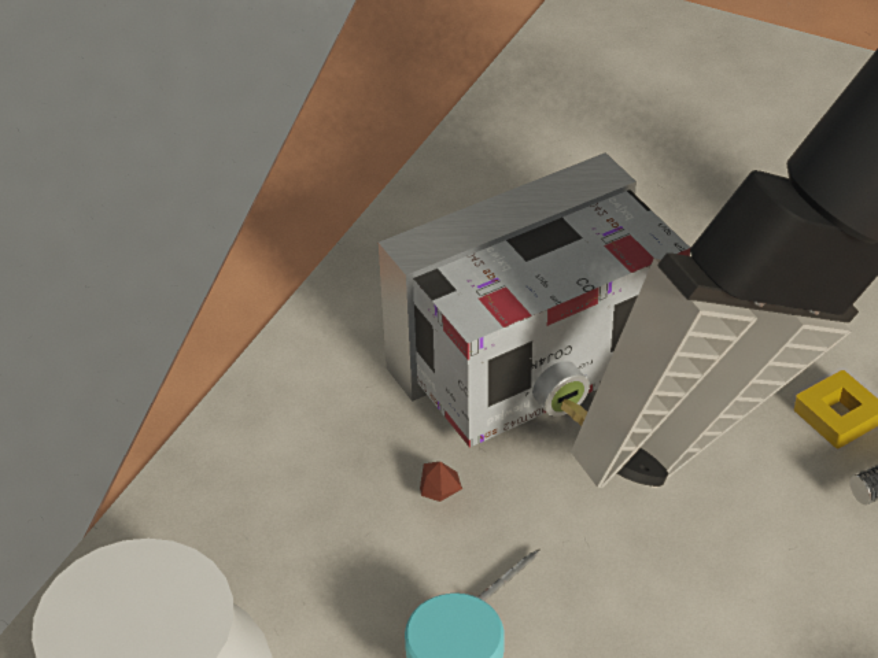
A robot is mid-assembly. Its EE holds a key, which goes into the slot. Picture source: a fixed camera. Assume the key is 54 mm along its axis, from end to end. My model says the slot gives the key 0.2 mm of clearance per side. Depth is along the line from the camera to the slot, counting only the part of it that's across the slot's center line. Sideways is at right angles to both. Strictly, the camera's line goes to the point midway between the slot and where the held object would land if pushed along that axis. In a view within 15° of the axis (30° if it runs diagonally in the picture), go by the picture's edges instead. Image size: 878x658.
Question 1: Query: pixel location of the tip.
(565, 402)

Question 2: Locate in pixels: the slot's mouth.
(567, 396)

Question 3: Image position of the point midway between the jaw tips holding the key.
(614, 470)

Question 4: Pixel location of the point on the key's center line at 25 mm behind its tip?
(603, 437)

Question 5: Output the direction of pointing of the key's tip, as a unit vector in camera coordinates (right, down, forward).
[-0.49, -0.46, 0.74]

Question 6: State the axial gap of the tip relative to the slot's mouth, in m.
0.0023

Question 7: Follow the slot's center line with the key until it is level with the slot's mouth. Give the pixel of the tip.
(562, 398)

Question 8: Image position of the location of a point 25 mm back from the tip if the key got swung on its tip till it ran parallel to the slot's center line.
(603, 446)

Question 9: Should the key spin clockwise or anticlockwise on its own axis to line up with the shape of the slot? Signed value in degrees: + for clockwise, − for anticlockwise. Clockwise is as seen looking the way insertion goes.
-35

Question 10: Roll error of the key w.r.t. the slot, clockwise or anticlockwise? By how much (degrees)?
35° clockwise

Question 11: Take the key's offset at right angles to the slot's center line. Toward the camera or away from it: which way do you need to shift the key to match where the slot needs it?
Away

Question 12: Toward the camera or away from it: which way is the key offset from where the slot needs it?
Toward

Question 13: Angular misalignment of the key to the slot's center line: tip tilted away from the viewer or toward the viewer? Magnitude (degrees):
9° away

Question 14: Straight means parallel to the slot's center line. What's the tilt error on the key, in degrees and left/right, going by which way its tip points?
5° left

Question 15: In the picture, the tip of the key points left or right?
left

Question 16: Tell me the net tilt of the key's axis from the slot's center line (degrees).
11
